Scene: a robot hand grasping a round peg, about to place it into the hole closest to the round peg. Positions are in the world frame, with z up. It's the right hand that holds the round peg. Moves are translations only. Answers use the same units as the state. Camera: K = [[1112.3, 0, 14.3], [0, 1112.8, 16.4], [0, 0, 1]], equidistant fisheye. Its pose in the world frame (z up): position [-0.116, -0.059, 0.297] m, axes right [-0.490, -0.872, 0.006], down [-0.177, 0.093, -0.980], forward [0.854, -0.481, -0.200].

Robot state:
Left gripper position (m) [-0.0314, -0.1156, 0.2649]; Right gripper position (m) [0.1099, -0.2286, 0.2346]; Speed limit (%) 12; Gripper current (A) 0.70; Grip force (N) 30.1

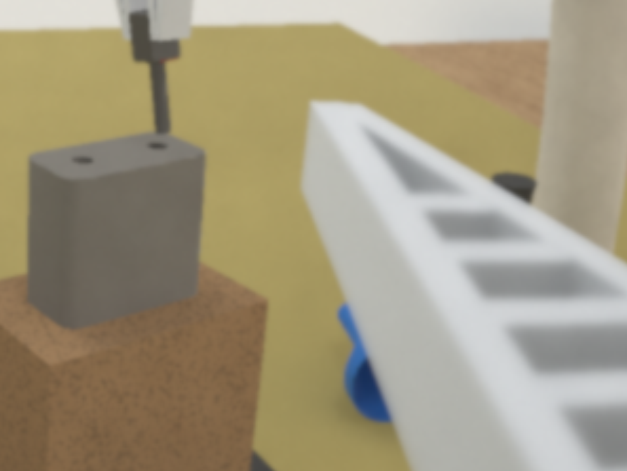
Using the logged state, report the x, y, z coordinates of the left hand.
[-0.0314, -0.1156, 0.2649]
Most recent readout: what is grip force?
30.1 N
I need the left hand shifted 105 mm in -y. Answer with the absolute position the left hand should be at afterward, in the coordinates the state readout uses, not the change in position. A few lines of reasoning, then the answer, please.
Now at [-0.0314, -0.1156, 0.2649]
Move by [0.0000, -0.1050, 0.0000]
x: -0.0314 + 0.0000 = -0.0314
y: -0.1156 - 0.1050 = -0.2206
z: 0.2649 + 0.0000 = 0.2649
=> [-0.0314, -0.2206, 0.2649]
